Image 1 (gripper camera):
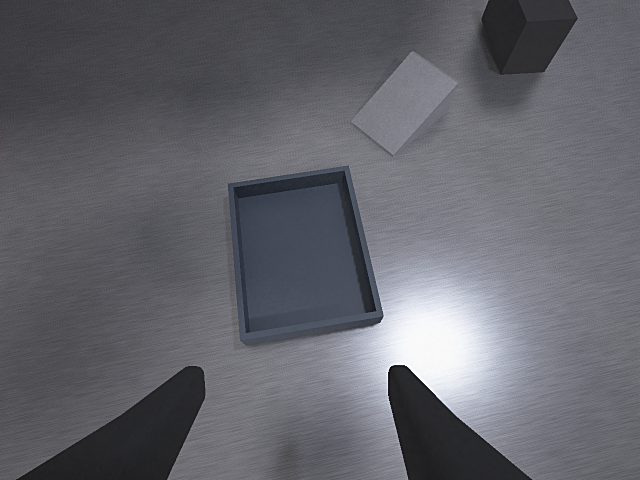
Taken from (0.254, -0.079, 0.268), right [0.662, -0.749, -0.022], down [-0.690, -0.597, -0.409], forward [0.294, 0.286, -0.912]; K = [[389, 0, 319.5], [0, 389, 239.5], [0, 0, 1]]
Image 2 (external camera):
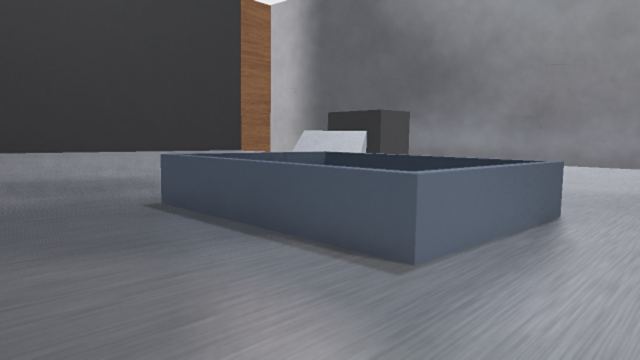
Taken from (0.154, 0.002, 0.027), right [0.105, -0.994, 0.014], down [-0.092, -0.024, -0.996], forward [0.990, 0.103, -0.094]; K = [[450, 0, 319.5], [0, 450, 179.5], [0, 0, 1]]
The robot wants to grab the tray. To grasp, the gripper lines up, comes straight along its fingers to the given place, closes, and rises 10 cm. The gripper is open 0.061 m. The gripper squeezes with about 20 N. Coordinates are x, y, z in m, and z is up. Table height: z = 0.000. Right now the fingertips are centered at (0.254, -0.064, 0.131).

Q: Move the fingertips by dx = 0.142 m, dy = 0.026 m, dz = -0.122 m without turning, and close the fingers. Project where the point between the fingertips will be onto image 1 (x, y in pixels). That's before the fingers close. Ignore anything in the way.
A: (413, 218)

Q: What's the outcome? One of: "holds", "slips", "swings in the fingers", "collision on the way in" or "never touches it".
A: collision on the way in

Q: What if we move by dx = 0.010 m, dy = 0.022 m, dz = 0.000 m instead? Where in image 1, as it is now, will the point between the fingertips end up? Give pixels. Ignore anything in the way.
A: (270, 317)

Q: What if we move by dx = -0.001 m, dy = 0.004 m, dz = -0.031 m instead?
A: (293, 384)

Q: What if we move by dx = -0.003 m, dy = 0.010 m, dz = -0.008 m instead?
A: (271, 371)
